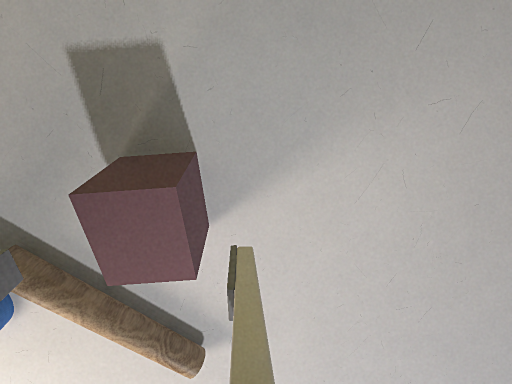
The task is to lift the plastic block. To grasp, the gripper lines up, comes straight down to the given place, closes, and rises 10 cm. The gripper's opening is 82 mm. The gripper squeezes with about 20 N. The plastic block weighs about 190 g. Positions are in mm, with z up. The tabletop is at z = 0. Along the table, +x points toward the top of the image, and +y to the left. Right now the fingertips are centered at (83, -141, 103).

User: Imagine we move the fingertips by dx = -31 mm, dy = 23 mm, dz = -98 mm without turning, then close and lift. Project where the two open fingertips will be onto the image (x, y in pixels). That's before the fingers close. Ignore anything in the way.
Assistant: (104, 208) and (211, 206)

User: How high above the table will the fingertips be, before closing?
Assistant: 4 mm

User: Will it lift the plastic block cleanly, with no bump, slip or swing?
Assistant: Yes.

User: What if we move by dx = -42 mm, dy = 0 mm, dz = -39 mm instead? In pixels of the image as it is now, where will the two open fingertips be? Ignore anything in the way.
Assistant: (97, 273) and (237, 271)

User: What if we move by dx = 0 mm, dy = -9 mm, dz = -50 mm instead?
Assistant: (104, 201) and (251, 199)

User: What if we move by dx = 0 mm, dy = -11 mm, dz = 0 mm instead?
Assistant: (47, 263) and (260, 259)

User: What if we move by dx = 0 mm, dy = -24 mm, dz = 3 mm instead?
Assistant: (77, 267) and (294, 263)

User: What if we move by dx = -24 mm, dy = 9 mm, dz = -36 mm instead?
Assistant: (71, 253) and (221, 250)

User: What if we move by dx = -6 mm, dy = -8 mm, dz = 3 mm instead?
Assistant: (39, 279) and (252, 275)
